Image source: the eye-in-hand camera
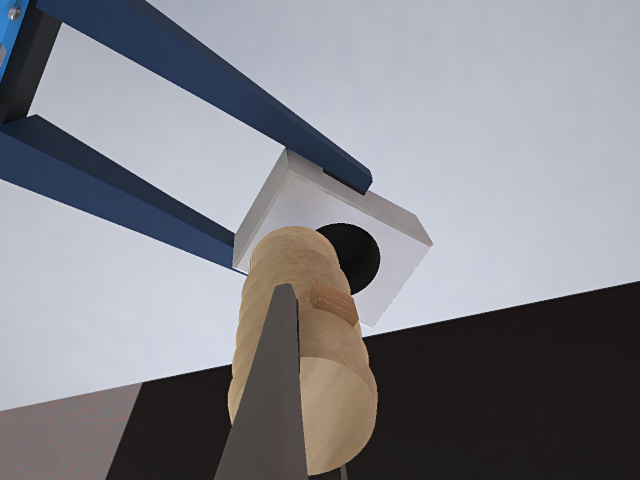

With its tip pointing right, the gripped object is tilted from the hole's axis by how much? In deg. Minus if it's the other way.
1
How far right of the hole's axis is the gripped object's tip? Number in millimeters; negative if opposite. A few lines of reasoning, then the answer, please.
Tip at (294, 266), hole at (338, 261)
Gap along the axis ≈ 12.9 mm
Pushed straight in, it lands at (292, 248)
Its miss has a component of 42.6 px left
Scale that way ≈ 2.83 px/mm
Offset = 42.6 / 2.83 = 15.1 mm
Answer: -15.1
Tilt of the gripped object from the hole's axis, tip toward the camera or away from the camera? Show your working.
Tip at (294, 266)
50 mm back along its center line: (299, 346)
If it were straight, that would be at (305, 363)
The difference has a component of 16.6 px toward the camera
At about 3.21 px/mm, that's 16.6 / 3.21 = 5.2 mm
Its back end leans asin(5.2 / 50) = 6° that way, so its tip points away from the camera
Answer: away
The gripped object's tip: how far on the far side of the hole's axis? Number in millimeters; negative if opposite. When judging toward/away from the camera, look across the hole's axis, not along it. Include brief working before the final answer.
Tip at (294, 266), hole at (338, 261)
Gap along the axis ≈ 12.9 mm
Pushed straight in, it lands at (292, 248)
Its miss has a component of 22.2 px toward the camera
Scale that way ≈ 2.48 px/mm
Offset = 22.2 / 2.48 = 9.0 mm
Answer: -9.0
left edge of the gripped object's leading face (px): (252, 274)
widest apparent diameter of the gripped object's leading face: 84 px
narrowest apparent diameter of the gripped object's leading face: 77 px
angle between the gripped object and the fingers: 7°
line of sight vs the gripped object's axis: 24°
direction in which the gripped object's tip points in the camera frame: [-0.07, -0.36, 0.93]
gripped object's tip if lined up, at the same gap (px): (342, 280)
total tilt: 6°
